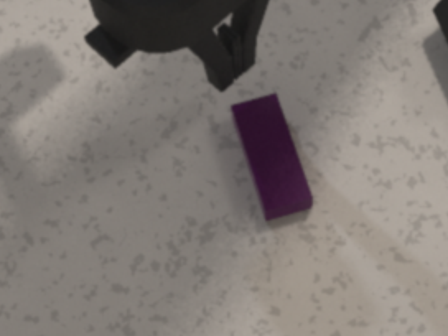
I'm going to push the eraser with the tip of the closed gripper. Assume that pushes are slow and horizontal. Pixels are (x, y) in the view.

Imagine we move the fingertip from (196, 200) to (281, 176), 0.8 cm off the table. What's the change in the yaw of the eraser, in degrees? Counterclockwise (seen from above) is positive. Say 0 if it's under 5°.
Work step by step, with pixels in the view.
In the view, it goes mostly right.
The center of mass is at (271, 156).
The push's line passes below the center of mass.
Pushing right, below the center of mass, turns it counterclockwise.
Answer: 41
